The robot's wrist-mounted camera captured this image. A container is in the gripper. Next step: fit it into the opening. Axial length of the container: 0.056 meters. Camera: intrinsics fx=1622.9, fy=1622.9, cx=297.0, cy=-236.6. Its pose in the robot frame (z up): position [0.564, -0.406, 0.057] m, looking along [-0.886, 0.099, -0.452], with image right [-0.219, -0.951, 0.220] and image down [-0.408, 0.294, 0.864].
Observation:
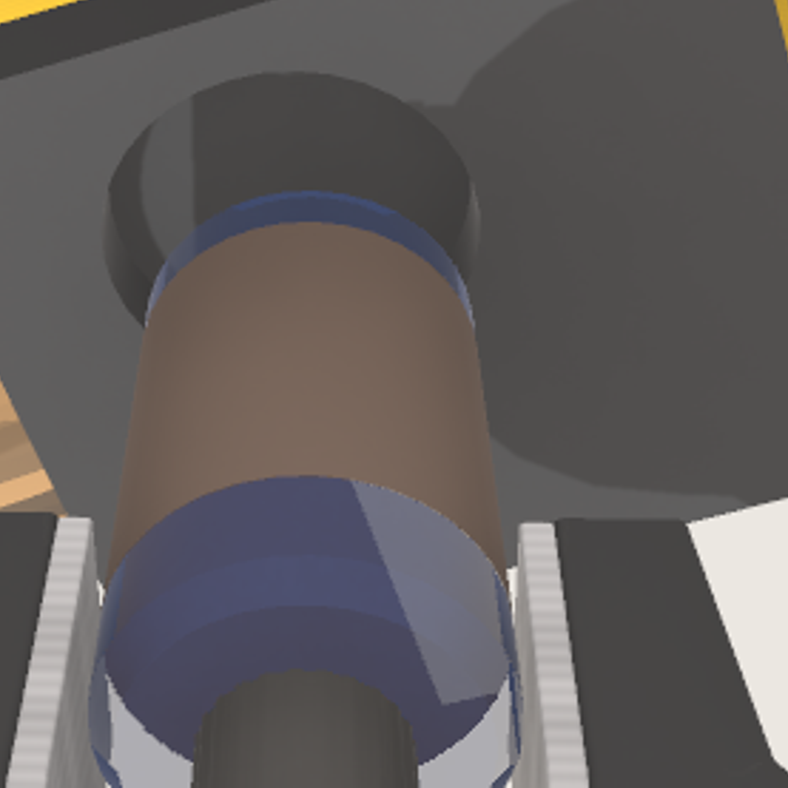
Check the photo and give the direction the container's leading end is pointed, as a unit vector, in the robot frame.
[-0.70, -0.02, -0.72]

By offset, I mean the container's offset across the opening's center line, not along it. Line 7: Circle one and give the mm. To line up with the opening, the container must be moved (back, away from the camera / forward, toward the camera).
Forward, toward the camera, 4 mm

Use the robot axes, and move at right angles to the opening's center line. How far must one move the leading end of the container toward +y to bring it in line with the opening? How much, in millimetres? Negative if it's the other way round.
0

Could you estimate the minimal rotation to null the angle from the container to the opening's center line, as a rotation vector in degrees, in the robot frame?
[1, -2, -1]
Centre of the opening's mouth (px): (290, 234)
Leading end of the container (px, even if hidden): (309, 314)
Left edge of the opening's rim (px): (101, 239)
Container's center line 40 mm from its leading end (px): (305, 704)
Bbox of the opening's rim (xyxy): [101, 72, 478, 384]

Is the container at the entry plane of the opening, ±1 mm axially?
No
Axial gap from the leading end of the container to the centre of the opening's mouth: 6 mm
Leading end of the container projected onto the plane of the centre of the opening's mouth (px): (308, 272)
